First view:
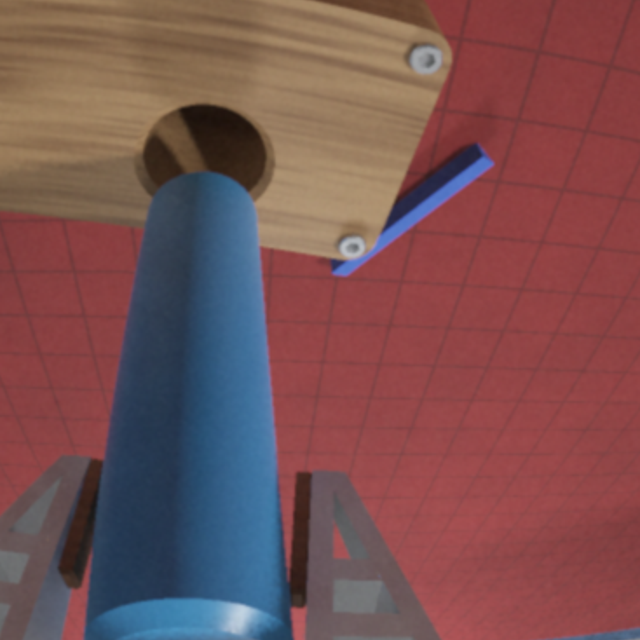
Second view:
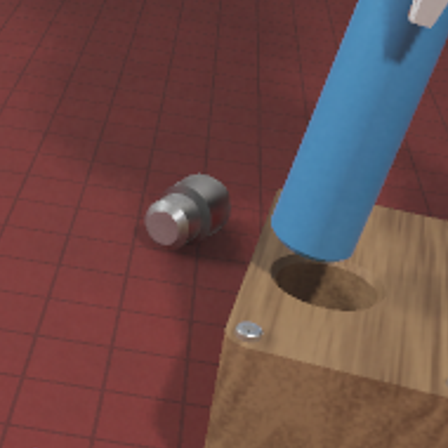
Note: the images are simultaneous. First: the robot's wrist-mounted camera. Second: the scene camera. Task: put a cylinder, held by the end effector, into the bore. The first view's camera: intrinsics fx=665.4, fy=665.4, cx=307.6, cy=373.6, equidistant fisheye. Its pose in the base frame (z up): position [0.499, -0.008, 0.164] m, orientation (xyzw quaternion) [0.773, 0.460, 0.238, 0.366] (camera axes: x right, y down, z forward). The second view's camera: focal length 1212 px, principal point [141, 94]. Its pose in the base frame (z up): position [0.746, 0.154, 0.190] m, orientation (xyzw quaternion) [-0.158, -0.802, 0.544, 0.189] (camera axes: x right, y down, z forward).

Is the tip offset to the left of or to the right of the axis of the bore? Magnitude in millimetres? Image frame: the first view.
Right, 1.4 mm
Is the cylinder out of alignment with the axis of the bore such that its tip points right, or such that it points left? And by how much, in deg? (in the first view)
Left, 2 deg
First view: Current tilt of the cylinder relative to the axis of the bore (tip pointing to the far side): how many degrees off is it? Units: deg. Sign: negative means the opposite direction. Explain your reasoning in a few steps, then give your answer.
Tip at [202, 217]
50 mm back along its center line: [193, 385]
If it were straight, that would be at [177, 422]
The difference has a component of 34.2 px to the near side
At about 3.9 px/mm, that's 34.2 / 3.9 = 8.8 mm
Its back end leans asin(8.8 / 50) = 10° that way, so its tip points to the far side
Final answer: 10
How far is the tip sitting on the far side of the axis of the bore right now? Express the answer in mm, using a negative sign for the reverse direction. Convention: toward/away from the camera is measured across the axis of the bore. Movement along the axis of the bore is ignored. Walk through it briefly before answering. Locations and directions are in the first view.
The first view: tip at [202, 217], bore at [203, 162]
The second view: tip at [309, 241], bore at [327, 280]
Let g be the gap along the axis, d the offset away from the first view's camera, and s the offset to the right in the first view
s ≈ 1.4 mm
In the first view it looks 11.1 mm out along the axis: 0.56 g + 0.83 d - 0.01 s = 11.1
In the second view it looks 8.6 mm out along the axis: 0.89 g - 0.01 d - 0.45 s = 8.6
Solving: g = 10.4 mm, d = 6.3 mm
Final answer: 6.3
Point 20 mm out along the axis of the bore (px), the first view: [194, 221]
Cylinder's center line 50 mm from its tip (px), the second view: [382, 67]
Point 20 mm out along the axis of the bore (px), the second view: [342, 210]
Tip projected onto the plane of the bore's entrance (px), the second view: [302, 277]
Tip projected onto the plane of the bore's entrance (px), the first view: [206, 187]
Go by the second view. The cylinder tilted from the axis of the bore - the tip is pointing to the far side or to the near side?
Far side
